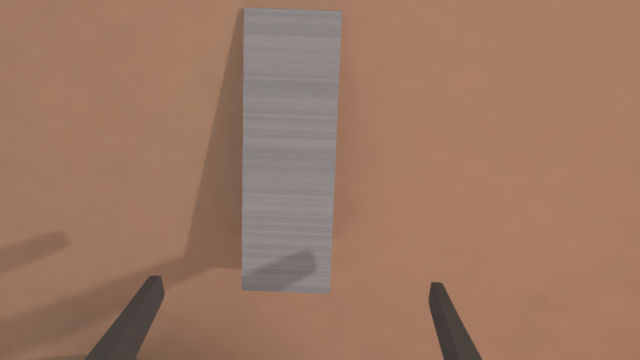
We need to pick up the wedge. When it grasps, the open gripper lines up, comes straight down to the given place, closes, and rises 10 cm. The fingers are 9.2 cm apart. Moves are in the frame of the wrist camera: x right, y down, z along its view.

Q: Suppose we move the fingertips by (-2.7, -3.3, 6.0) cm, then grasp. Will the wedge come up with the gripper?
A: Yes.

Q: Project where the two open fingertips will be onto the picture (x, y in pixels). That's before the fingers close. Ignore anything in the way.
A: (155, 186) and (341, 189)
